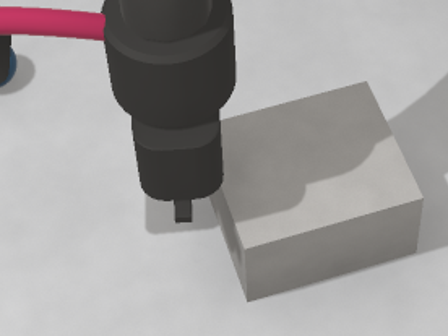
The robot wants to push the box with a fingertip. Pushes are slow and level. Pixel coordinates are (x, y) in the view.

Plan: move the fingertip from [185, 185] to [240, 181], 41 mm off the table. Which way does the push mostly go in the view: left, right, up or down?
right

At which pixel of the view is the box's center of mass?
[308, 189]

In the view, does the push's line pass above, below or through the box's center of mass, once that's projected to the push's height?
Through it

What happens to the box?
It slides along with almost no turn.
